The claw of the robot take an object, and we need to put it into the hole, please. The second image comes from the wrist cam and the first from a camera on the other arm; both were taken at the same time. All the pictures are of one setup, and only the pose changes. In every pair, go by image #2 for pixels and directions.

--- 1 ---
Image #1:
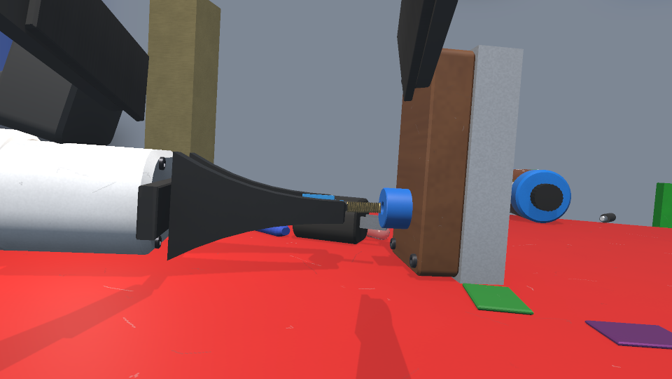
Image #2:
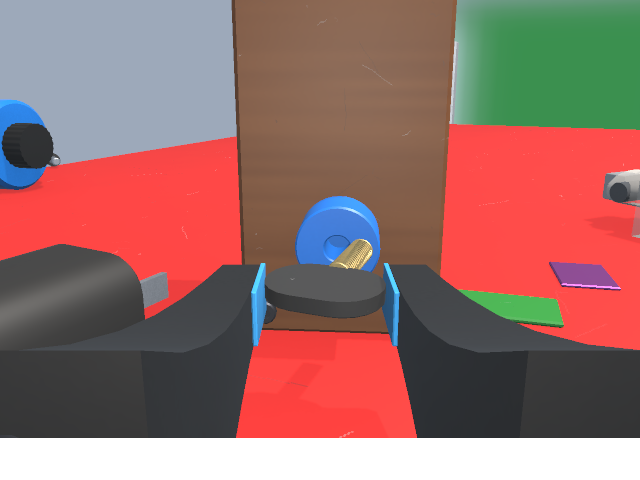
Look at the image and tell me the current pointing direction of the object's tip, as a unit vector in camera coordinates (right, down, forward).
[0.36, -0.30, 0.88]

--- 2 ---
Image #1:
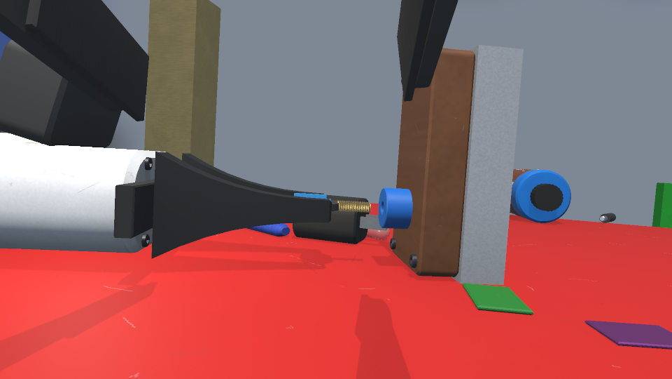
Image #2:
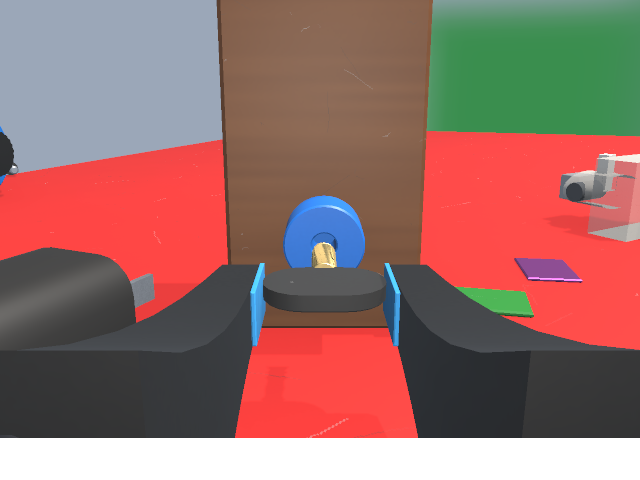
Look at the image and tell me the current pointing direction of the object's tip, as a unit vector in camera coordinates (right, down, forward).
[0.00, -0.26, 0.97]

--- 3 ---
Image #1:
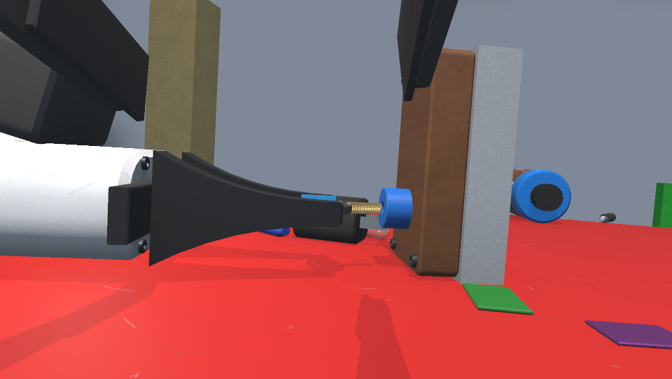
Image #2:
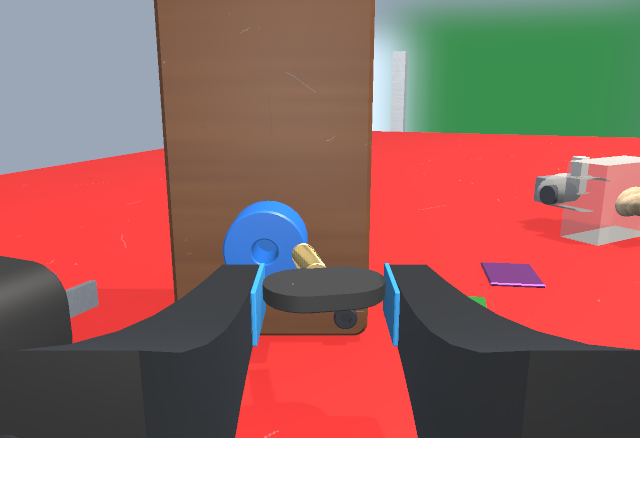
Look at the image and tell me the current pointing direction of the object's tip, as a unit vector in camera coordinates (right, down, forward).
[-0.20, -0.25, 0.95]

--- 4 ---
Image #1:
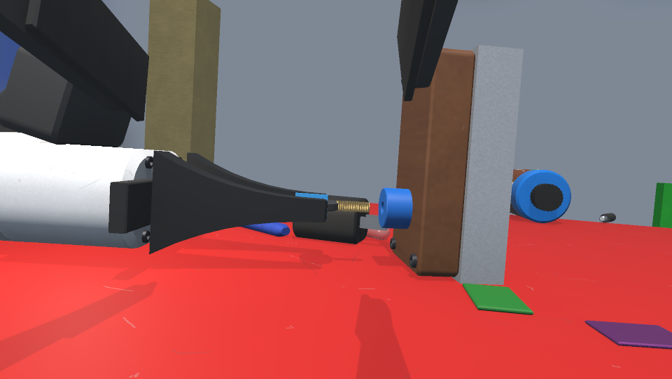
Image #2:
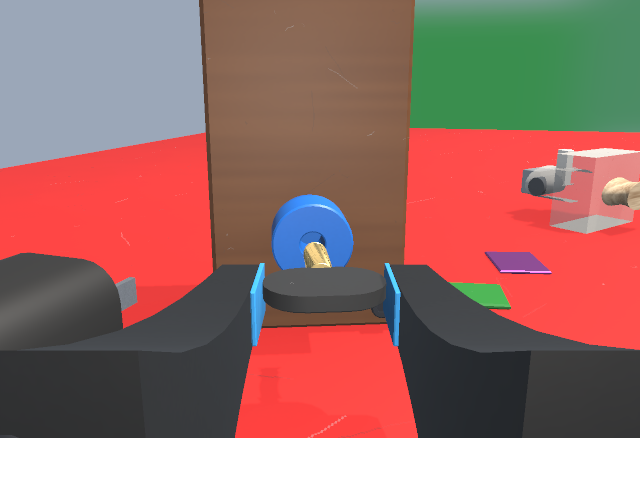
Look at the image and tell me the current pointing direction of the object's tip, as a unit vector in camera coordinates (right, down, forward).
[-0.08, -0.26, 0.96]

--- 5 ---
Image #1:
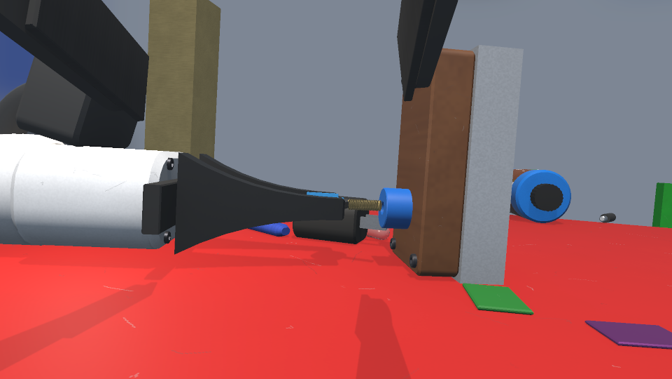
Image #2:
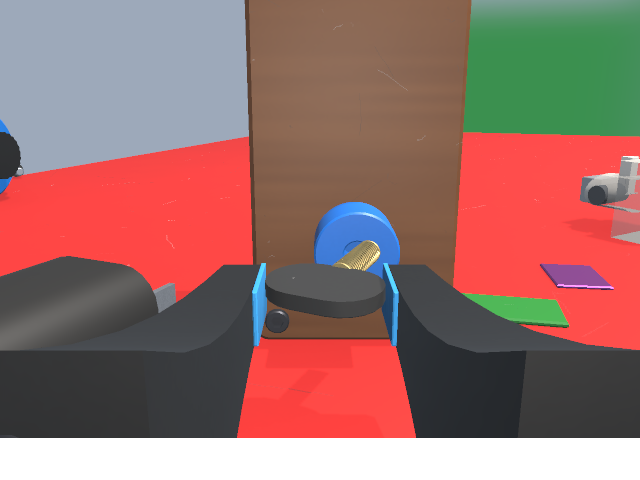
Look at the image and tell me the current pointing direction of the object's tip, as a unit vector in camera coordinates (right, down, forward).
[0.43, -0.29, 0.85]

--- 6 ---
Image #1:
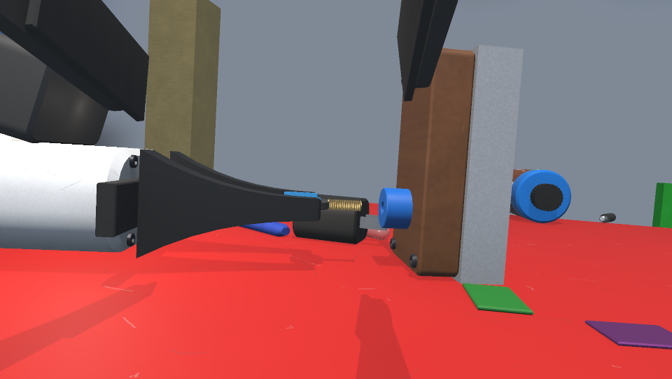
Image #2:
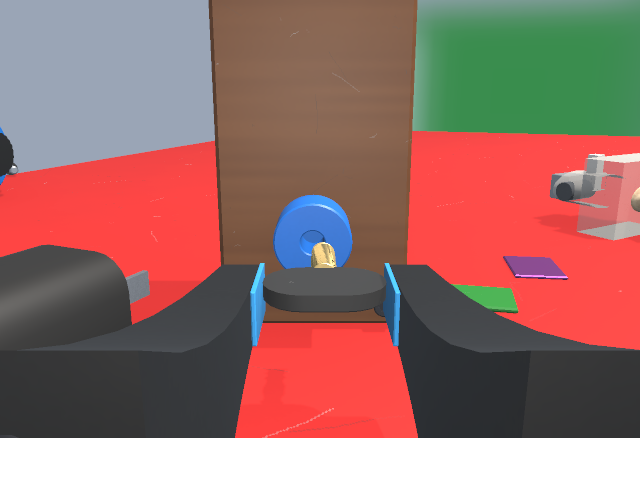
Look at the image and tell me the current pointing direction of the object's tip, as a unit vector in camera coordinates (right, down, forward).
[-0.01, -0.26, 0.97]
